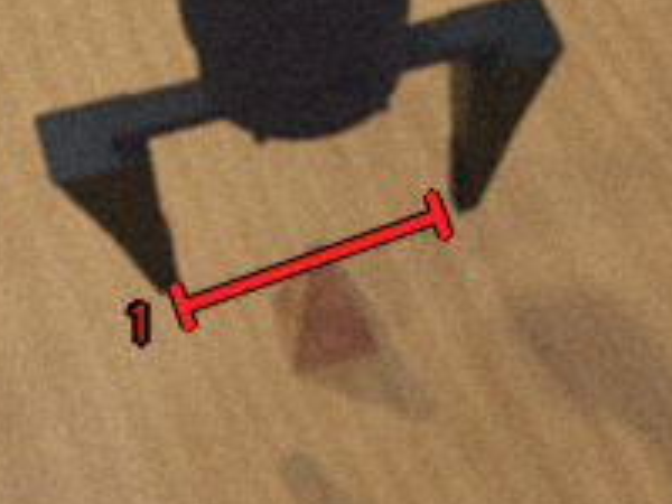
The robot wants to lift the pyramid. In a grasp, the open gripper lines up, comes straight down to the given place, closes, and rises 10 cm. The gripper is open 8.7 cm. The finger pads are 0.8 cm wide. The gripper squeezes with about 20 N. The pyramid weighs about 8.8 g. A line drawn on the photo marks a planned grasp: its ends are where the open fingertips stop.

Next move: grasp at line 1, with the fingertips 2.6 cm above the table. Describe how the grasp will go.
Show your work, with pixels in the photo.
Open fingertips: [182, 307] and [438, 215]
Way in: clear.
The fingers overlap it by 1.2 cm from their tips.
Width at the pads: 1.4 cm
Once gripped, the pads press on it about 15° from head-on.
Weight: about 8.8 g
Center of mass: [322, 304], 0.6 cm horizontally from the middle of where it's gripped
The pads can hold that.
Answer: It's held firmly, and lifts cleanly.
